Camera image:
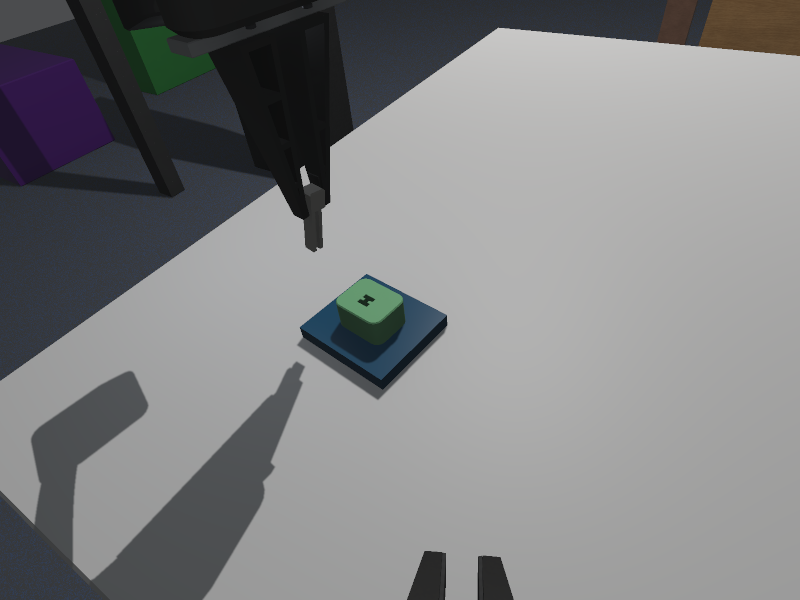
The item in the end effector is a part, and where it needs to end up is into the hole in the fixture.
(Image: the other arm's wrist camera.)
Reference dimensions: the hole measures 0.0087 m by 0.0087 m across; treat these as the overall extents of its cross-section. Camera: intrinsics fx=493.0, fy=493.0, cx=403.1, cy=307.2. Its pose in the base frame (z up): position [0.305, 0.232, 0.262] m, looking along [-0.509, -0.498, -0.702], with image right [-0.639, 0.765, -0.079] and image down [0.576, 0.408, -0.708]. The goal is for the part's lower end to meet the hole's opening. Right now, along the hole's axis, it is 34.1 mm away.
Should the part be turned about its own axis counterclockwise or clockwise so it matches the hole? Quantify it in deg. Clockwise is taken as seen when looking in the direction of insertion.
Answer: Can't tell exactly from this view: probably between 5° clockwise and 24° counterclockwise. I'd look again from closer, or from another side.
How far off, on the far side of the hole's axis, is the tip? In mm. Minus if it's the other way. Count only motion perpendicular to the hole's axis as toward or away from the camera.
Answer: 24.7
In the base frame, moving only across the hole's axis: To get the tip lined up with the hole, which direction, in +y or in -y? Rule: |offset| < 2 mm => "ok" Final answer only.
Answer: +y
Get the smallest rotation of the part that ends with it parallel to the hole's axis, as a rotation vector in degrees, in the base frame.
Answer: [5, 8, 0]
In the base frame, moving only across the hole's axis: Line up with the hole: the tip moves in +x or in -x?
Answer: -x
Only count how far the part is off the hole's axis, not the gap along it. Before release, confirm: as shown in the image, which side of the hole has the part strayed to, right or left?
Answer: Left
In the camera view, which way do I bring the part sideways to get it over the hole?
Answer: To the right
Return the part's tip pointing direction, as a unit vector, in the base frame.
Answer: [0.13, -0.09, -0.99]
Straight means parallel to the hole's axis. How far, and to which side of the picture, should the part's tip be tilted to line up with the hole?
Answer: 9° to the right
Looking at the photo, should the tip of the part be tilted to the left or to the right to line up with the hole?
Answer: To the right.
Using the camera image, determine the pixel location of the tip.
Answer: [314, 247]
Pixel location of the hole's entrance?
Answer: [366, 300]
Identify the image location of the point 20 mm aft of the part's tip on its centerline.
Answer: [312, 221]
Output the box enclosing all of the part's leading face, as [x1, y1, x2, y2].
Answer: [306, 242, 322, 252]
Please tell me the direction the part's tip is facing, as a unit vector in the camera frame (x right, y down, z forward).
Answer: [-0.08, 0.74, 0.67]
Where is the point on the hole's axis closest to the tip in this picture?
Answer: [359, 261]
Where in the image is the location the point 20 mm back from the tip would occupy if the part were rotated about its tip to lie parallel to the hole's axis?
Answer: [307, 222]
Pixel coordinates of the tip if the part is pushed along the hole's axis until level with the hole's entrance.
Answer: [324, 285]
